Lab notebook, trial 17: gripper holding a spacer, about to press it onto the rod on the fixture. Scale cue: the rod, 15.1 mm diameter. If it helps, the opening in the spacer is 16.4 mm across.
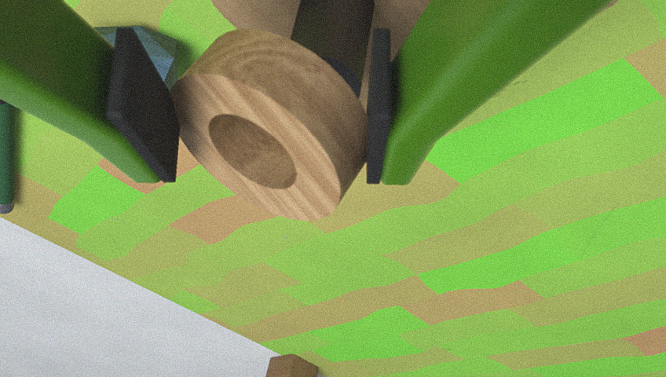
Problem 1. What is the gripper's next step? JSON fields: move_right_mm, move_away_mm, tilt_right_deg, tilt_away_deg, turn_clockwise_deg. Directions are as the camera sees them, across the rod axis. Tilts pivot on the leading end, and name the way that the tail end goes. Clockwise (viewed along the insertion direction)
{"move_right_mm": 4.7, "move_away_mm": 5.9, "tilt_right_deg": 20, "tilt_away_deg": -6, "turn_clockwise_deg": 0}
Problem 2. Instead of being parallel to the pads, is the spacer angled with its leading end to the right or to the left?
Right
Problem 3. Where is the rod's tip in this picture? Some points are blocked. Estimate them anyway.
(319, 87)
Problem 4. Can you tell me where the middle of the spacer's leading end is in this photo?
(287, 107)
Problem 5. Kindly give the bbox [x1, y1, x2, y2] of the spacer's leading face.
[208, 27, 373, 174]
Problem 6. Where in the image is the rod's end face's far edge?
(313, 113)
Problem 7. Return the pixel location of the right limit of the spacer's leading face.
(370, 154)
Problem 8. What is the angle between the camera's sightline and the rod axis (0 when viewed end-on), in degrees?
45 degrees
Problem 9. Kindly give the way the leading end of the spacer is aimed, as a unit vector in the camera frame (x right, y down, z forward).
[0.48, -0.72, 0.50]
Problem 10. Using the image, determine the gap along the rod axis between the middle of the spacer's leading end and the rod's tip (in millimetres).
12 mm
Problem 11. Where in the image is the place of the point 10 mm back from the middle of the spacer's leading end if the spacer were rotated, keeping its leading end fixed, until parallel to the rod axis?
(276, 152)
